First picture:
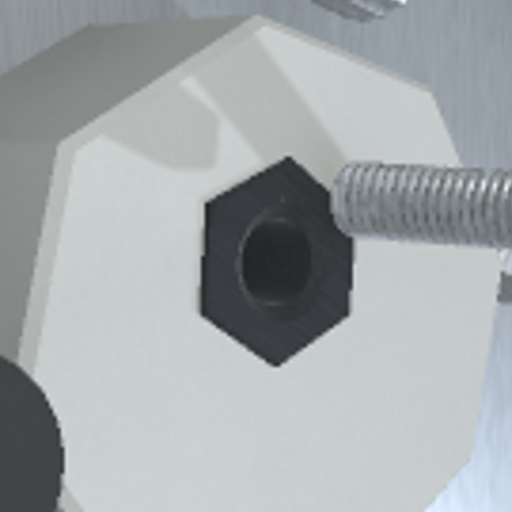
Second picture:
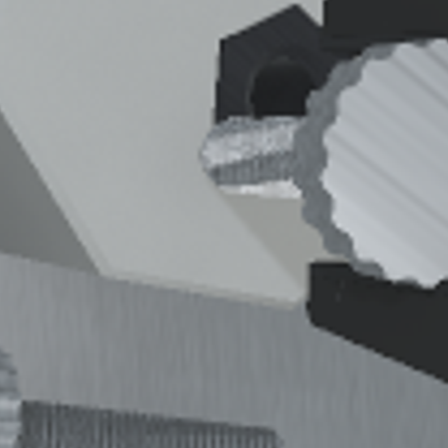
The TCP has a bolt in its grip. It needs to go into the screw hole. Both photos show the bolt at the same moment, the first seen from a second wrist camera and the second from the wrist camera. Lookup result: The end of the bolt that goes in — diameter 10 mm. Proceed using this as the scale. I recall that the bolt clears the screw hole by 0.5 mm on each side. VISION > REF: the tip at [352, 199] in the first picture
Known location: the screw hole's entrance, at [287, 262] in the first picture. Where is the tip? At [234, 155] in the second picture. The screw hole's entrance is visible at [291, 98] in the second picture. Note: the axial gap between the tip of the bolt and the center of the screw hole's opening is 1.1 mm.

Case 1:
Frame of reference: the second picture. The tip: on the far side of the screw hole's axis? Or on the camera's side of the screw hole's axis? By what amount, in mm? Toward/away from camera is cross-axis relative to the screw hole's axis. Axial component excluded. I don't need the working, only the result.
Camera's side, 10 mm
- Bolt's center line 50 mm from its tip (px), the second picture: [402, 162]
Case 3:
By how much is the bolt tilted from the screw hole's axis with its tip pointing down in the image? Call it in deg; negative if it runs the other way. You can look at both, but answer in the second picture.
1
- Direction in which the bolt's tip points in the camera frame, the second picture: [-0.43, -0.07, 0.90]
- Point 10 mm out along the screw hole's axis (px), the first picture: [342, 268]
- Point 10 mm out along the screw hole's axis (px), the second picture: [333, 98]
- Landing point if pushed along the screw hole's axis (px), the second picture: [230, 154]
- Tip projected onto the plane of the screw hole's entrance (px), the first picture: [347, 199]
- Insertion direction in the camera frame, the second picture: [-0.60, -0.08, 0.80]
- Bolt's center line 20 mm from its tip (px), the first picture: [486, 208]
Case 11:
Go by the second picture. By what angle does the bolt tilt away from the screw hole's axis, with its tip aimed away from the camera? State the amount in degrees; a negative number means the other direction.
12
